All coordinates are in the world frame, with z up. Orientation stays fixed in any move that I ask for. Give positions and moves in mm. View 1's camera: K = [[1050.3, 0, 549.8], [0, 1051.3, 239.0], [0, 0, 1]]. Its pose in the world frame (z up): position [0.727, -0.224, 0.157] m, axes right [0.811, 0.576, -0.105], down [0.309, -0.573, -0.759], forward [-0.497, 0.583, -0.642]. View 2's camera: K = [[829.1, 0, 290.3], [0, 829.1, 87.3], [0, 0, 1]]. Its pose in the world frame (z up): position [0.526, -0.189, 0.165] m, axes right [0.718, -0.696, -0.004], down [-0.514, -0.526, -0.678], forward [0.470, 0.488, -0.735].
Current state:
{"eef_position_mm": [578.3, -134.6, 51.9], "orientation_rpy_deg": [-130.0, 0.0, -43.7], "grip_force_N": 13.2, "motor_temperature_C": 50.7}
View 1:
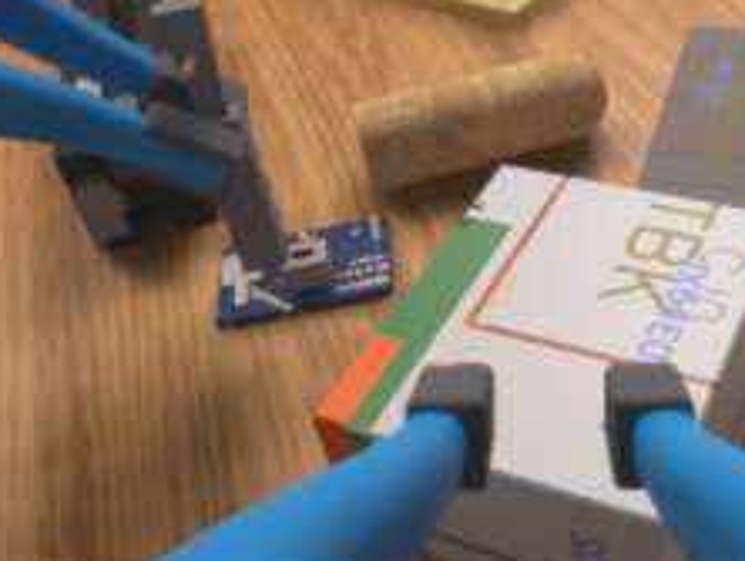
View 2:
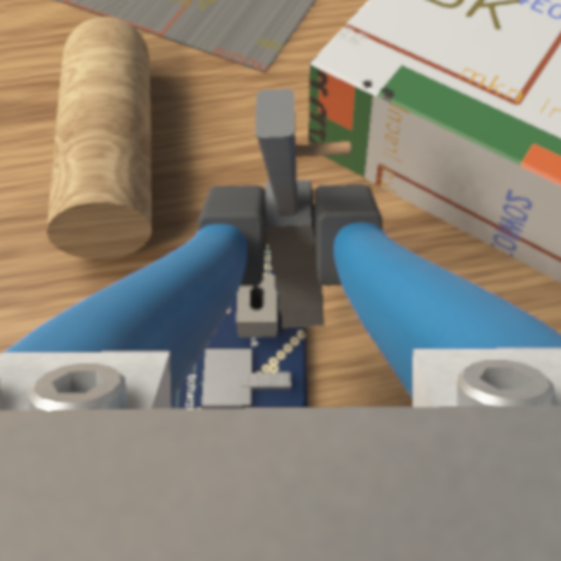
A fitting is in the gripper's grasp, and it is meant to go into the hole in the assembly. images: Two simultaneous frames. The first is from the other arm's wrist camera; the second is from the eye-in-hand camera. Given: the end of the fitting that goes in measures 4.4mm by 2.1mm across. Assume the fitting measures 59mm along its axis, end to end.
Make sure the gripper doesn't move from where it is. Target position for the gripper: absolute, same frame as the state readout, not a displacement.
[578.3, -134.6, 51.9]
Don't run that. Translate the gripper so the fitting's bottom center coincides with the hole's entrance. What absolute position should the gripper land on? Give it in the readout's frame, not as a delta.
[575.3, -124.5, 49.7]
